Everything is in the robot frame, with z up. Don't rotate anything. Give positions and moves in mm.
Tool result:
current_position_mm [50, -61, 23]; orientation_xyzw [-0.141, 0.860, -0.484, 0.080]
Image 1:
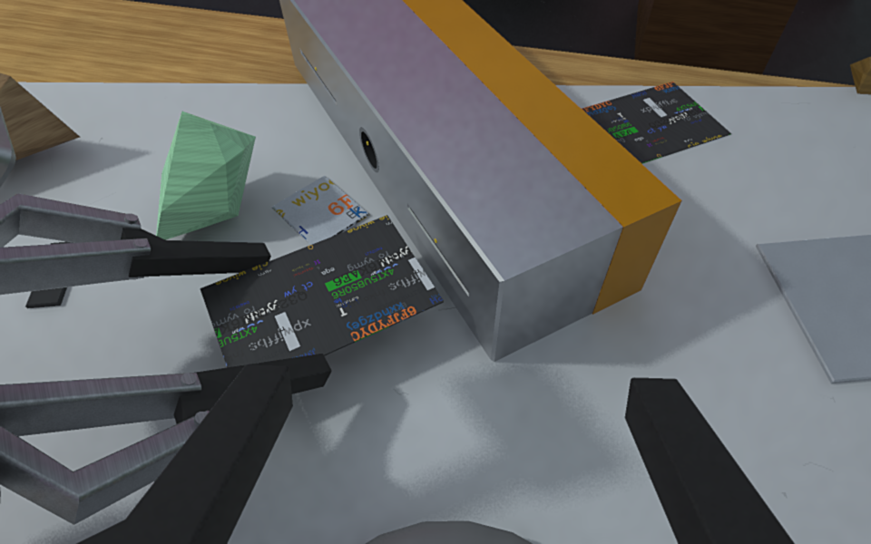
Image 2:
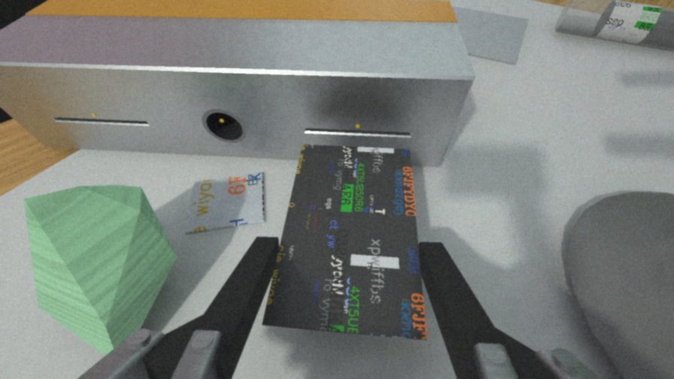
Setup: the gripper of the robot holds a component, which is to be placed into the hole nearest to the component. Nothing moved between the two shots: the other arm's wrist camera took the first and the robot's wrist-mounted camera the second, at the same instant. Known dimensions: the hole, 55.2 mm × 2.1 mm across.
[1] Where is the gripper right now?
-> [50, -61, 23]
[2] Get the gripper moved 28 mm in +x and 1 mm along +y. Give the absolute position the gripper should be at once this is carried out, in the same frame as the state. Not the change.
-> [78, -60, 23]
